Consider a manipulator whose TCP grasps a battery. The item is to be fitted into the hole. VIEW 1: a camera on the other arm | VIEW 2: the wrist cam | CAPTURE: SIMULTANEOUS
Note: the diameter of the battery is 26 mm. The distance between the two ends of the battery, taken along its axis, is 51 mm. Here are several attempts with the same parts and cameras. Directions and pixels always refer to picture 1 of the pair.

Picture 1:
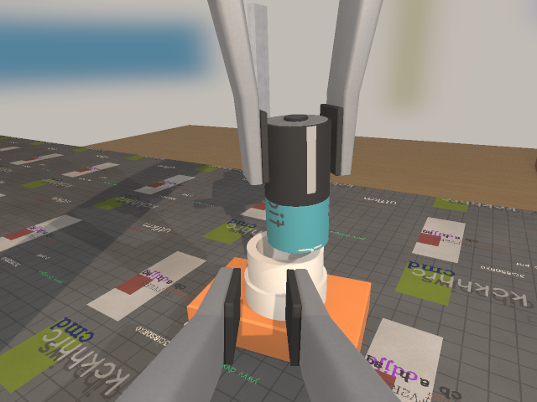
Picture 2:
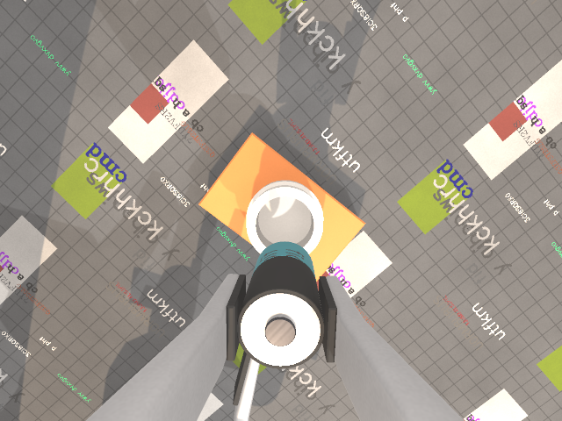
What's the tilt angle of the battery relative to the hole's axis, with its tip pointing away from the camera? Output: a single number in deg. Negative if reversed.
2
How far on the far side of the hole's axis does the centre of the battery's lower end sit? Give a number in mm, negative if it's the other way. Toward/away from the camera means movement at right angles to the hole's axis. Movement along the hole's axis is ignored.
-16.6

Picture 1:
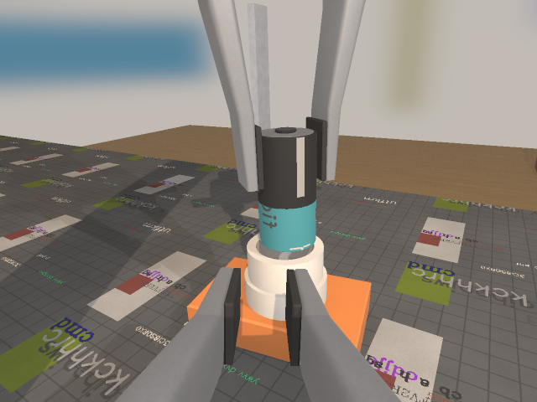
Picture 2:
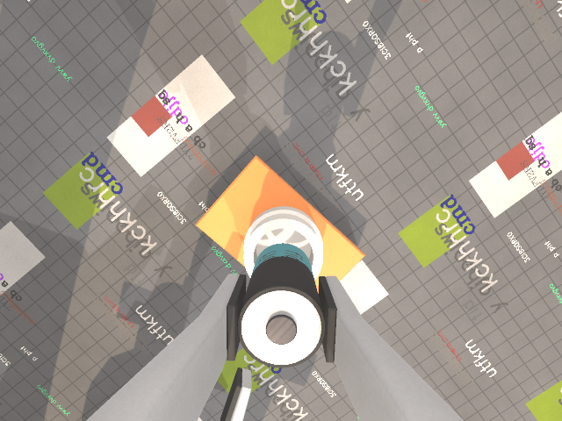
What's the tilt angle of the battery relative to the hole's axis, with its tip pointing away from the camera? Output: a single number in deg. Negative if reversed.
0
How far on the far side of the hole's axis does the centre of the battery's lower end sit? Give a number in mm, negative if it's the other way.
-4.2

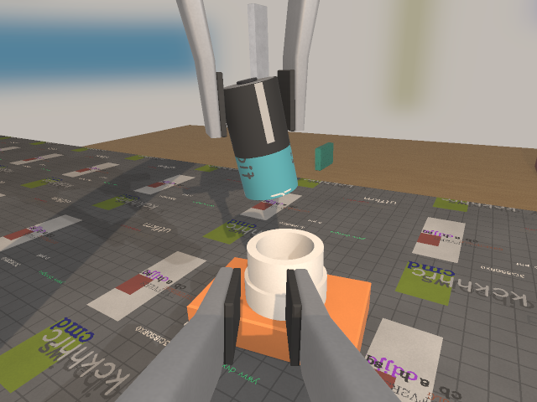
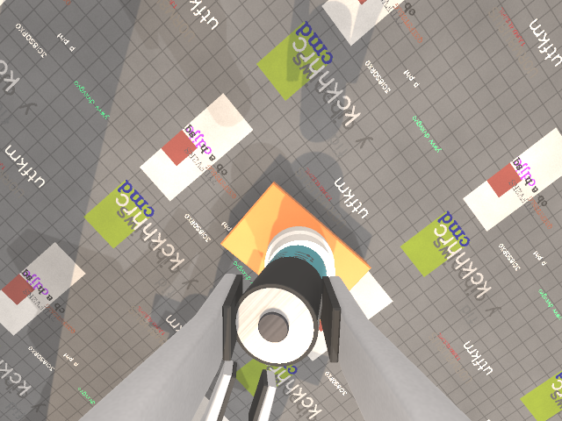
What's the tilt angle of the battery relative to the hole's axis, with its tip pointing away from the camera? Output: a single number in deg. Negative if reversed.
2
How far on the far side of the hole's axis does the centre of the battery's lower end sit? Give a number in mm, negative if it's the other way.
8.3

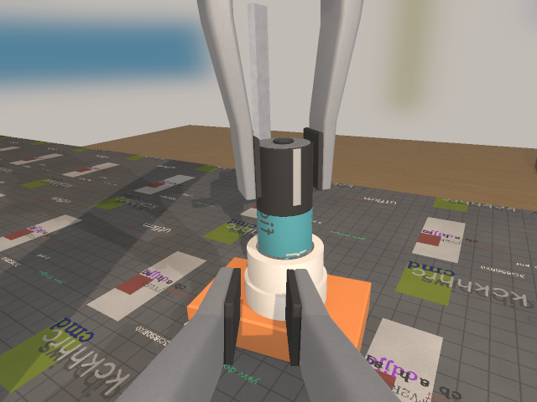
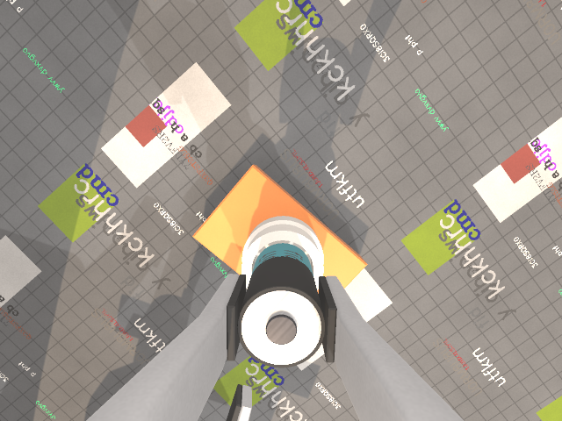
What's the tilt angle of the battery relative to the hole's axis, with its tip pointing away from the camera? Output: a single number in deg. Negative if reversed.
0
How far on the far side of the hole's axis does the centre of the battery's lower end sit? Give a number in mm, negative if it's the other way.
0.0

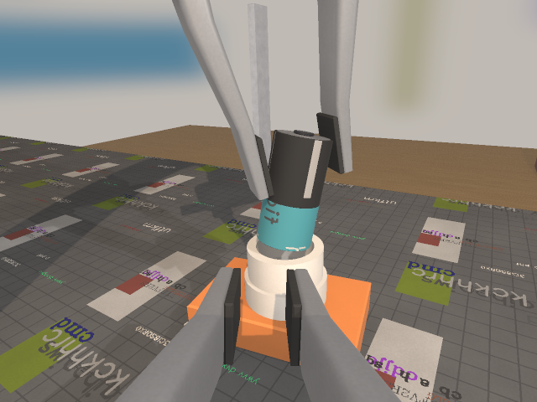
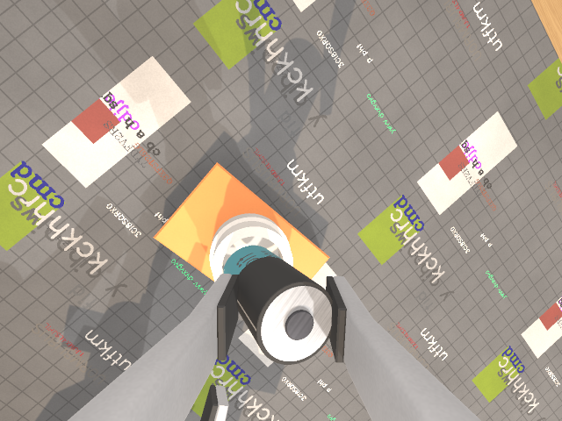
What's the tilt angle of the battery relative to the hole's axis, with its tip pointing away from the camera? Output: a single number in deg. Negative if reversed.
-5
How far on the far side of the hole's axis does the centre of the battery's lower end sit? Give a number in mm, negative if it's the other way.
-2.4
